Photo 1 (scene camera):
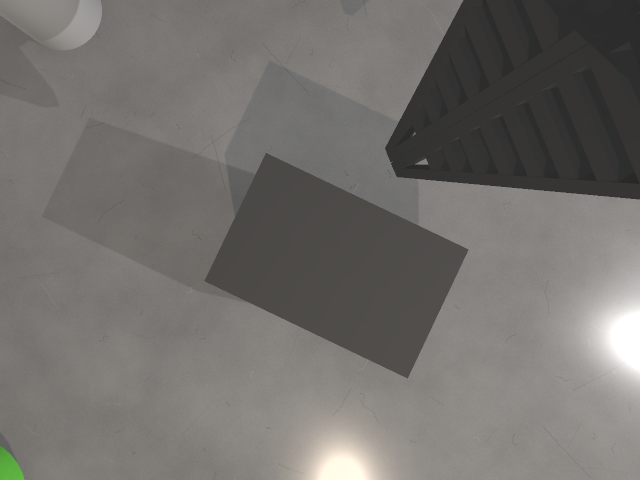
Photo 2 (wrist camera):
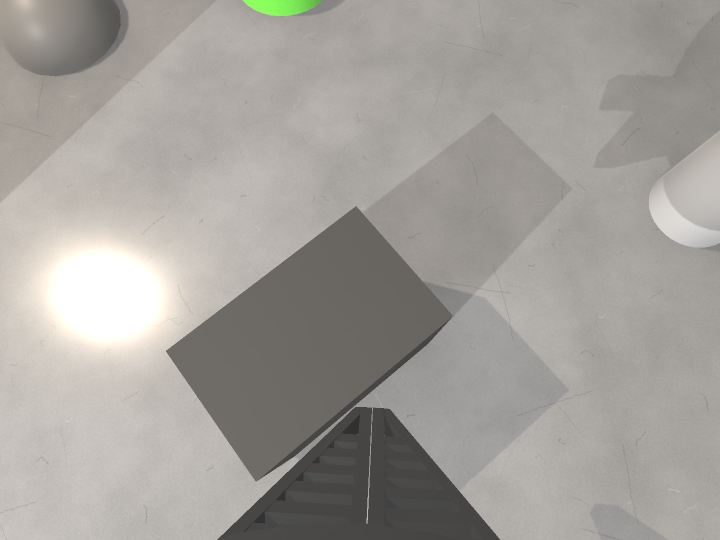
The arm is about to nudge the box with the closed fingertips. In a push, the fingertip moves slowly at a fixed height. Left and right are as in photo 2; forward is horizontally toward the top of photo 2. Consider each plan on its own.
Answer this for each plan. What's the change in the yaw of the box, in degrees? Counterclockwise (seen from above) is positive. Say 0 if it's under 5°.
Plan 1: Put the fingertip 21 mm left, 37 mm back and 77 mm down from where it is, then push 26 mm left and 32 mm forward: -18
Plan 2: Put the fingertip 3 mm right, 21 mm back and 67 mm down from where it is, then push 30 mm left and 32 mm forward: -20
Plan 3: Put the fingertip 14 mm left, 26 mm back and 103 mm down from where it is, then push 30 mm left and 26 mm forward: -22
